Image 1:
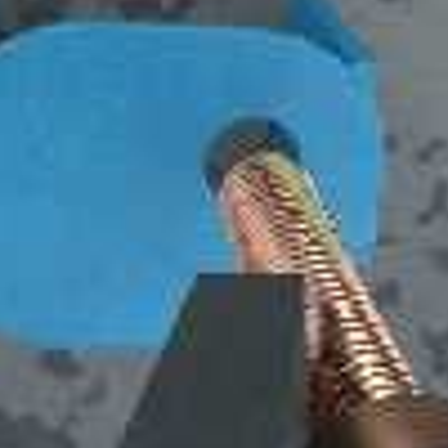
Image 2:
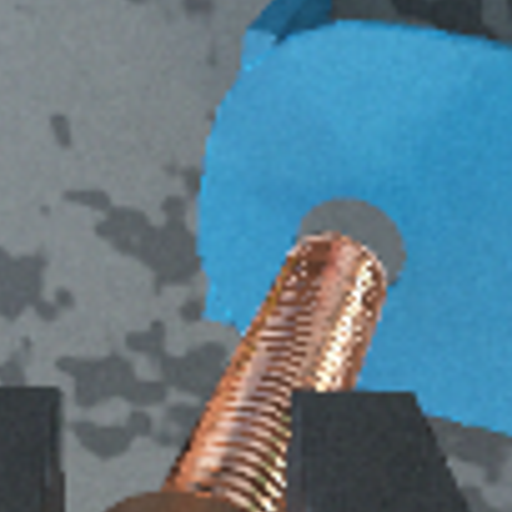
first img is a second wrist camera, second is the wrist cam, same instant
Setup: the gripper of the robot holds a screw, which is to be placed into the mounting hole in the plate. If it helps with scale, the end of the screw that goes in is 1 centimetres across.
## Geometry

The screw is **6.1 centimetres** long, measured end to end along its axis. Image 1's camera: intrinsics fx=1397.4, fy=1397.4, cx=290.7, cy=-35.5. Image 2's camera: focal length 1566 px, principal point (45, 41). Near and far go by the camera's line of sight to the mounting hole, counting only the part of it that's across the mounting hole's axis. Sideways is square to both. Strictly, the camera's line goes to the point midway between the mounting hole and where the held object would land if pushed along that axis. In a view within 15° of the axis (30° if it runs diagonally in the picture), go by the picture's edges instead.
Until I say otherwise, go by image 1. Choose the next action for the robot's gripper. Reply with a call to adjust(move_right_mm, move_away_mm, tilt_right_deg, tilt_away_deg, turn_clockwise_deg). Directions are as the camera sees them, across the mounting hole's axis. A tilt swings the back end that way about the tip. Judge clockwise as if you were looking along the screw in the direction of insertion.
adjust(0.1, -0.2, 0, 0, 0)
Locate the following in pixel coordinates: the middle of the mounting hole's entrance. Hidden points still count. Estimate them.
(252, 163)
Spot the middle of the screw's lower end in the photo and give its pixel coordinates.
(265, 194)
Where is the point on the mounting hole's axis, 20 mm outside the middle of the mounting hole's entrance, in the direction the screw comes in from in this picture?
(286, 239)
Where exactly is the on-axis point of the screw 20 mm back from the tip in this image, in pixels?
(302, 280)
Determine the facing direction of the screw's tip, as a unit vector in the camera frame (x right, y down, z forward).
[-0.19, -0.24, 0.95]
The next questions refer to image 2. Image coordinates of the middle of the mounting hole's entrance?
(348, 250)
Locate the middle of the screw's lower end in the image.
(335, 280)
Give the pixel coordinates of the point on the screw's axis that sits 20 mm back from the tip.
(292, 374)
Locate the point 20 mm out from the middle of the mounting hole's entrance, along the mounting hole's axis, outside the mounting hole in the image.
(310, 335)
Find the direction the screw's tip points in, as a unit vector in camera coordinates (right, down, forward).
[0.34, -0.25, 0.91]
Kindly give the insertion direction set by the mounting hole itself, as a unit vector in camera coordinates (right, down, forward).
[0.34, -0.25, 0.91]
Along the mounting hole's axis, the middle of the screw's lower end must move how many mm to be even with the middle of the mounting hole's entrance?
8.2 mm
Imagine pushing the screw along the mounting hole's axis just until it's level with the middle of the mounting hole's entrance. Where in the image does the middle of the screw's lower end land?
(349, 248)
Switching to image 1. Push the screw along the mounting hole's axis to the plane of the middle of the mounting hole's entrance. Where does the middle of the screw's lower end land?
(252, 165)
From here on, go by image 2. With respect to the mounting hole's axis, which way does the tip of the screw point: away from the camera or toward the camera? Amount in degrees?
0°
